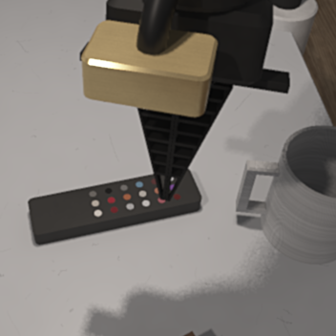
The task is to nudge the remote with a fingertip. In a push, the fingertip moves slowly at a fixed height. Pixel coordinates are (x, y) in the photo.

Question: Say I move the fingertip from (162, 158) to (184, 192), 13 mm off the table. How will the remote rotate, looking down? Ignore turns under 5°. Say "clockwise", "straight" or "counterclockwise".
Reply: clockwise
